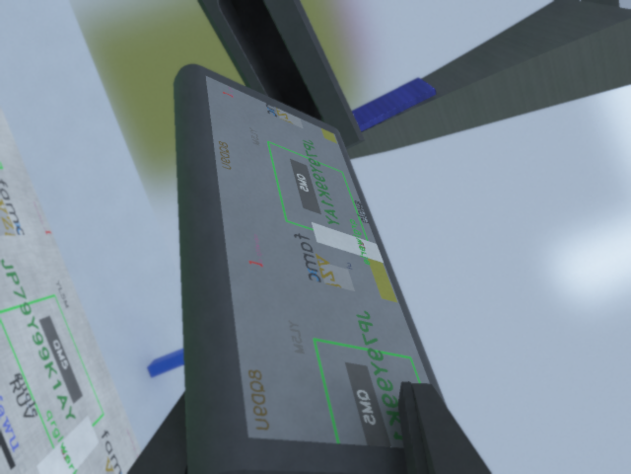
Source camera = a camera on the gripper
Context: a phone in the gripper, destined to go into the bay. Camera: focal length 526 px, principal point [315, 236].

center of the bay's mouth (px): [274, 67]
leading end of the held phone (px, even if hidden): [262, 111]
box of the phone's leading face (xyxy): [177, 66, 335, 149]
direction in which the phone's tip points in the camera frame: [-0.20, -0.72, 0.67]
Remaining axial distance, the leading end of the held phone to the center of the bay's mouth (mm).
Hard to tell when looking along the axis: roughly 14 to 32 mm. A look from the side would settle it.
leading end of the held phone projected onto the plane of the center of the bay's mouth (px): [262, 91]
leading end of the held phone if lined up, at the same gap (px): [275, 84]
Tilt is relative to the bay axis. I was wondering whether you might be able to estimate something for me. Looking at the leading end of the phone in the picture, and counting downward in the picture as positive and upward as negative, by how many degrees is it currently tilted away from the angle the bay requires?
-16°
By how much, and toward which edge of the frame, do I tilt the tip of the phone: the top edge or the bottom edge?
16° toward the bottom edge
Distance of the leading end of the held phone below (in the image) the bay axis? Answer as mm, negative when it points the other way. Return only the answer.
7.1
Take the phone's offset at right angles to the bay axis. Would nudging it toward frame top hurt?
No
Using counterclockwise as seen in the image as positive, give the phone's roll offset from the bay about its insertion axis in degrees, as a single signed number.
32
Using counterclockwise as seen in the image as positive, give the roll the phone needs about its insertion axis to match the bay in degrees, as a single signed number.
-32
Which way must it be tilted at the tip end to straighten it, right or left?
right
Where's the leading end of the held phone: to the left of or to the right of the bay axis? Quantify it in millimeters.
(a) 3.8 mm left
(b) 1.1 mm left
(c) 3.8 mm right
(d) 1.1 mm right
a
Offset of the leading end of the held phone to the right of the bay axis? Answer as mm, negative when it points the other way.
-3.8
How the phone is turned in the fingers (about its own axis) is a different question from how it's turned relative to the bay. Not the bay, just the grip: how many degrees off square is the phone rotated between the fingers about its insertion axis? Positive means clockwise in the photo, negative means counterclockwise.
33°
